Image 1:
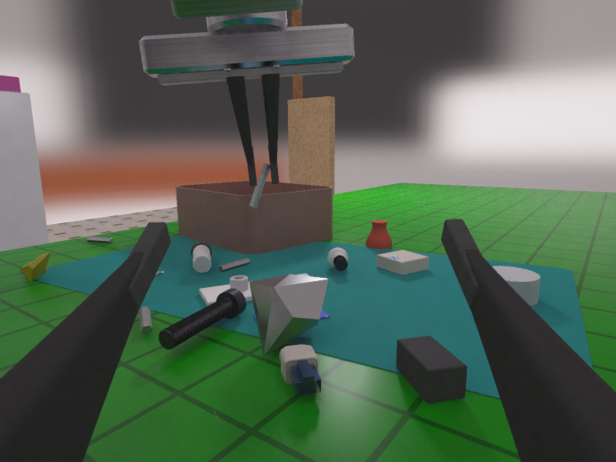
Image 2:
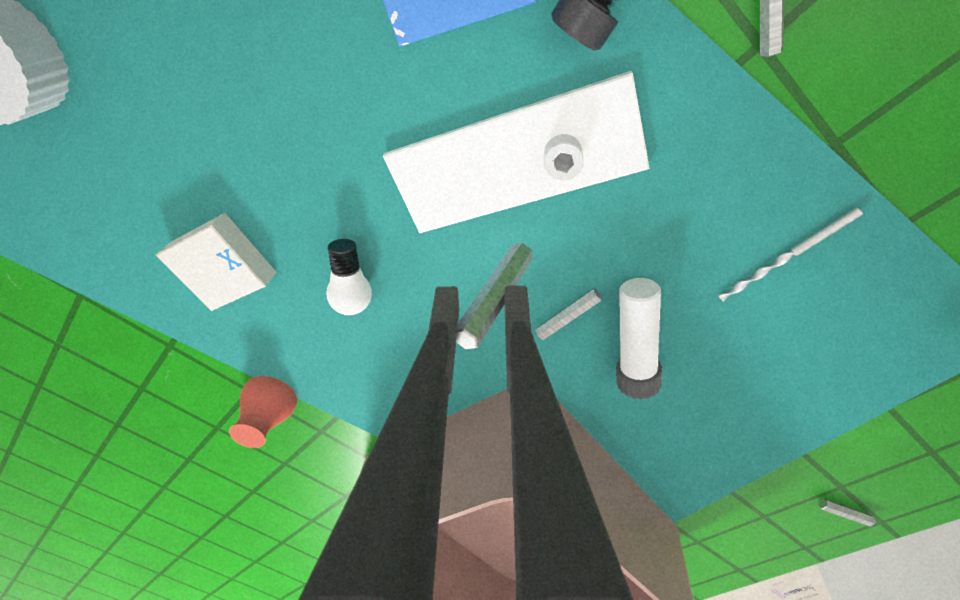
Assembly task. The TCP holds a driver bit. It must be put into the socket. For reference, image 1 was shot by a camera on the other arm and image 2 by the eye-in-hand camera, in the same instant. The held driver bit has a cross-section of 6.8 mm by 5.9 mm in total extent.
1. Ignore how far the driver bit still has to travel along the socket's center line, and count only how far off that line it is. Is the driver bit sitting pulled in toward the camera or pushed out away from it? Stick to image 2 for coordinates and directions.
Pushed out away from the camera, 3.1 mm.
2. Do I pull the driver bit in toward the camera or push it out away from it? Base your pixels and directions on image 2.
Pull it in toward the camera, 3.1 mm.
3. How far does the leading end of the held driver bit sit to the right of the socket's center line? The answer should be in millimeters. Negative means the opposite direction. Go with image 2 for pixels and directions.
-12.5
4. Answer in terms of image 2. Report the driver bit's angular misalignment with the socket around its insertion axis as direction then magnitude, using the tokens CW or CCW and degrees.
CW 18
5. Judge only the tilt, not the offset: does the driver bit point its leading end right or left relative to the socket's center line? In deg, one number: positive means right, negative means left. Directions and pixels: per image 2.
+21
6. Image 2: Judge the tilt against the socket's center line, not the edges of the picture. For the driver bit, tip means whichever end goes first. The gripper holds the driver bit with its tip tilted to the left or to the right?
The tip is tilted to the right.
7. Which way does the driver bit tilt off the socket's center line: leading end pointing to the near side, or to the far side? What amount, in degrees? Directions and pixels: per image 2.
near side, 7°
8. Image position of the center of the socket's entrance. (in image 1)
(238, 277)
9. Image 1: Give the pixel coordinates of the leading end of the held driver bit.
(252, 207)
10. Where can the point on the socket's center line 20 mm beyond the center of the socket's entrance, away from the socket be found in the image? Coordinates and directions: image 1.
(237, 252)
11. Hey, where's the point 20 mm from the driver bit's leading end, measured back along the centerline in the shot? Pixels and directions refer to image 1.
(261, 182)
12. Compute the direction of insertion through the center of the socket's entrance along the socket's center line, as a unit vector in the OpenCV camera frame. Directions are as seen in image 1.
[0.01, 0.98, 0.19]
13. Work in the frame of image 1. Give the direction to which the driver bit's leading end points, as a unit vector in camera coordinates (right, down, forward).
[-0.32, 0.95, 0.02]
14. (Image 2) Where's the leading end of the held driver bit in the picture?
(522, 251)
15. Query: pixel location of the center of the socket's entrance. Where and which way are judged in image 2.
(563, 162)
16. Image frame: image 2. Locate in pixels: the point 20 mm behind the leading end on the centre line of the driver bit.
(491, 299)
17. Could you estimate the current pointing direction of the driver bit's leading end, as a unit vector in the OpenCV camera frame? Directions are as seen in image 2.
[0.43, -0.64, 0.64]
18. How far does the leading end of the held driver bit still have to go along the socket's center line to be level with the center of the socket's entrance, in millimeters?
54.4 mm
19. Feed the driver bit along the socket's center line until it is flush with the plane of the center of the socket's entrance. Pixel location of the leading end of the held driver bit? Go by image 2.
(527, 172)
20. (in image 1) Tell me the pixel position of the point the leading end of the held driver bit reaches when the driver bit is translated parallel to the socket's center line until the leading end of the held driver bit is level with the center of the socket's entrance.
(254, 275)
